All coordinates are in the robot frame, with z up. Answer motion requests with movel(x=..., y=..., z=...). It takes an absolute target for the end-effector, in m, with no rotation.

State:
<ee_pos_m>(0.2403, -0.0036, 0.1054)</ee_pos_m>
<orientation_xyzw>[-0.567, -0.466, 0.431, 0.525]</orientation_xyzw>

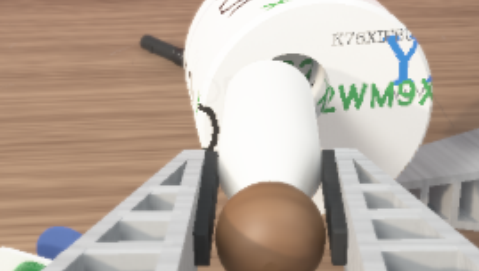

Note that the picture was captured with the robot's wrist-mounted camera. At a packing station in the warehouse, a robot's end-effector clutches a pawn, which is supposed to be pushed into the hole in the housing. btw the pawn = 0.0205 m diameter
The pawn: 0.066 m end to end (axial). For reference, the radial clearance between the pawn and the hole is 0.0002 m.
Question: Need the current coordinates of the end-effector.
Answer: (0.2403, -0.0036, 0.1054)
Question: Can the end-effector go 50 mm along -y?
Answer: movel(x=0.2403, y=-0.0536, z=0.1054)
